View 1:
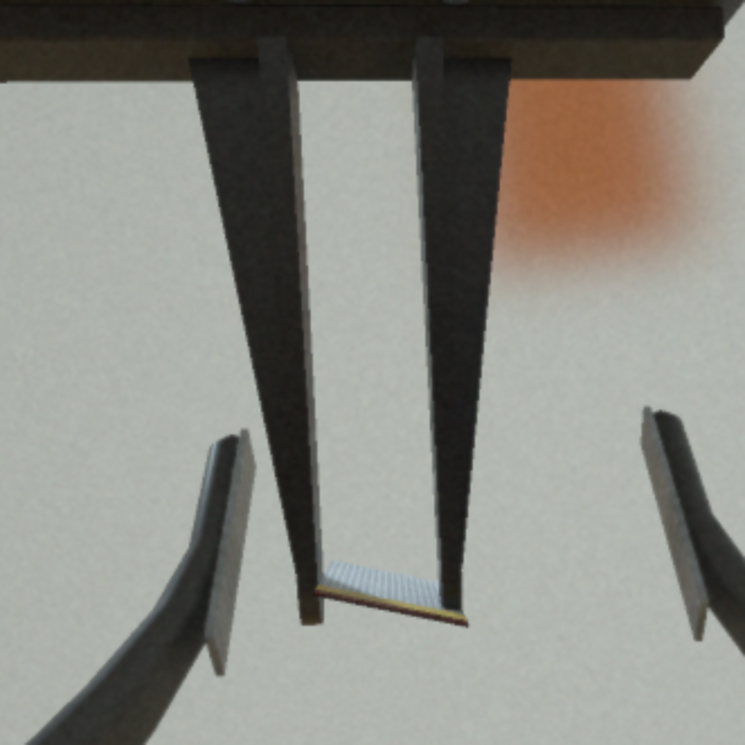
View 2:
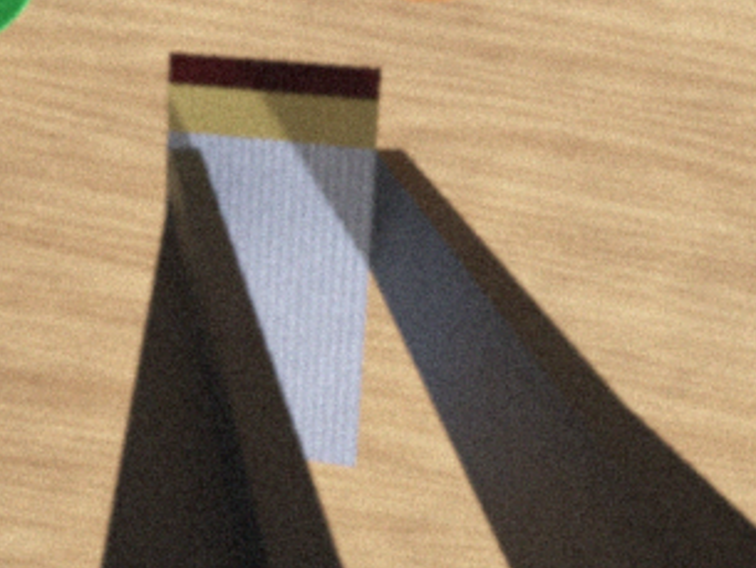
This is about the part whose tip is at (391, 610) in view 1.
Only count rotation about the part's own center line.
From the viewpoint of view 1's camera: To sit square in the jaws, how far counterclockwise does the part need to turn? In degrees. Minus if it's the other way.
16
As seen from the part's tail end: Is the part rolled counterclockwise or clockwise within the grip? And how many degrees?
16° counterclockwise
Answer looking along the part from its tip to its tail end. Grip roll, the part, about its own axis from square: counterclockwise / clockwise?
clockwise
